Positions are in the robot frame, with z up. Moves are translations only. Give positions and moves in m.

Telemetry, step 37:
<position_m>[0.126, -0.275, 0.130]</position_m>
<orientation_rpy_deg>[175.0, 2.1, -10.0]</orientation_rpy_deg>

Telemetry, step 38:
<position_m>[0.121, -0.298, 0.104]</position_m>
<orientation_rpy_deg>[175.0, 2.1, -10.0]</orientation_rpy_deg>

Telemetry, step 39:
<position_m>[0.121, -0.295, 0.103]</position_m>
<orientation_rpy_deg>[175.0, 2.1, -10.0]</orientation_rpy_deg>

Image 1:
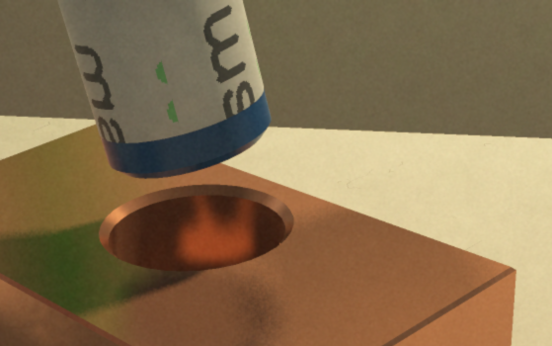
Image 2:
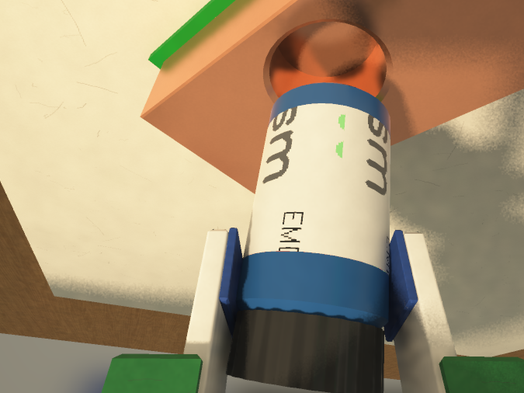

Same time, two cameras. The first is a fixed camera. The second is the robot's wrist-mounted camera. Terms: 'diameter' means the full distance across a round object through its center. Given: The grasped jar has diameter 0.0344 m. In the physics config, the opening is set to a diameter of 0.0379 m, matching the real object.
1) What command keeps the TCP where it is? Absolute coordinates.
[0.121, -0.295, 0.103]
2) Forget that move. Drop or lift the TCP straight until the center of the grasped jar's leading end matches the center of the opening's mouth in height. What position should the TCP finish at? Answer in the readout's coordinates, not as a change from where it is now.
[0.121, -0.295, 0.085]
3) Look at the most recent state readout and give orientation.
[175.0, 2.1, -10.0]
